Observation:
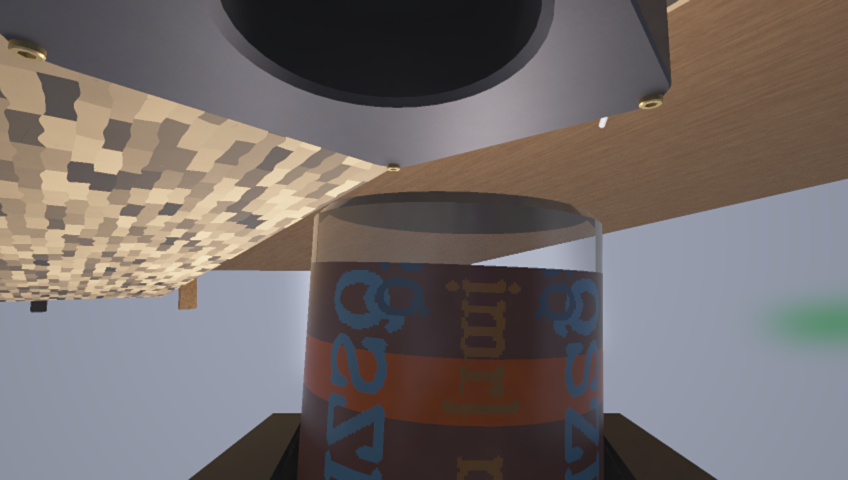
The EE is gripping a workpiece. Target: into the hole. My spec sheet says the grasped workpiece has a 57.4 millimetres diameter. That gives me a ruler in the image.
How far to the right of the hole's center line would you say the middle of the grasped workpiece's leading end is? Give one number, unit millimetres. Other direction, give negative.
14.4
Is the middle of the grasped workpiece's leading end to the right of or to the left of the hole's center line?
right
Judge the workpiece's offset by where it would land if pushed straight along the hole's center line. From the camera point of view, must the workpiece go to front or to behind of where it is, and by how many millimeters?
To front, 11.0 mm
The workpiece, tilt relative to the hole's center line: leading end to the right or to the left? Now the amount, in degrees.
right, 2 degrees
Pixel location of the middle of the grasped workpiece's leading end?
(454, 219)
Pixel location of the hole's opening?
(384, 36)
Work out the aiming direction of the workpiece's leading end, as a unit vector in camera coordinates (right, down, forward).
[0.04, -0.99, 0.10]
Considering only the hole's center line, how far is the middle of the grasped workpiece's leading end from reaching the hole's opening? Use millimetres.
33.8 mm
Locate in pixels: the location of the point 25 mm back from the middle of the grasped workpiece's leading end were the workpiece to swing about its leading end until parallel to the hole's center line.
(454, 339)
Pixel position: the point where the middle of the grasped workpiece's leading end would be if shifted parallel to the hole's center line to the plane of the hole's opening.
(454, 68)
